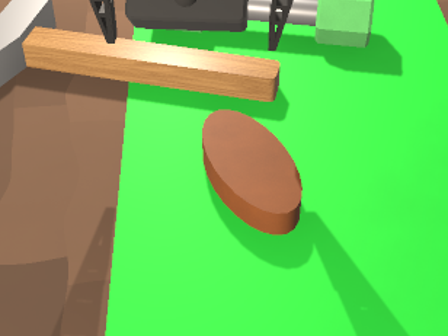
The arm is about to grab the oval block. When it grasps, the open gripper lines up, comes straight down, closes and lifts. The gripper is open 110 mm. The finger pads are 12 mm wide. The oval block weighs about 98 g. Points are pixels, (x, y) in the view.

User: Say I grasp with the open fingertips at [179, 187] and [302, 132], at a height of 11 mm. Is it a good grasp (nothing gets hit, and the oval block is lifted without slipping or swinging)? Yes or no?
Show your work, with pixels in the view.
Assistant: Way in: clear.
The fingers overlap it by 10 mm from their tips.
Width at the pads: 56 mm
Once gripped, the pads press on it about 10° from head-on.
Weight: about 98 g
Center of mass: [250, 168], 11 mm horizontally from the middle of where it's gripped
The pads can hold that.
Answer: Yes
